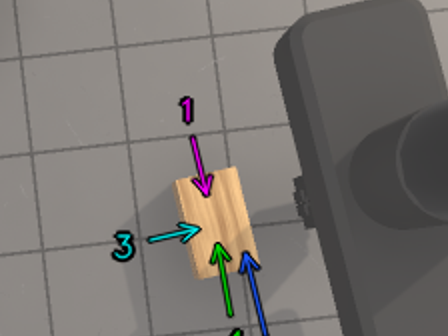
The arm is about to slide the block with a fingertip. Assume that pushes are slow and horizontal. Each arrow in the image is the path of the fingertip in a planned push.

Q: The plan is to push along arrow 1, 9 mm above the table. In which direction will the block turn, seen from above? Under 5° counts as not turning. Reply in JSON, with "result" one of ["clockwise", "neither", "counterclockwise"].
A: {"result": "neither"}

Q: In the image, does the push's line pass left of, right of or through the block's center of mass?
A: Through it

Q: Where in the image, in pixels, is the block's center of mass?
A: (214, 223)

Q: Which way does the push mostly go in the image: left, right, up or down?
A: down

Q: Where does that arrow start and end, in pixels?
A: From (192, 137) to (206, 193)
